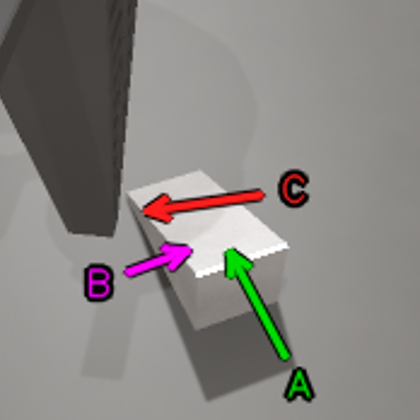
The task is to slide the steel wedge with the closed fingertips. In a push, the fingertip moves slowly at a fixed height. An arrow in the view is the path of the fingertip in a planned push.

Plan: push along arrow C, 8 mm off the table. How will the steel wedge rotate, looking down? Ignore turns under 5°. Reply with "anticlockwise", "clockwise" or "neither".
anticlockwise
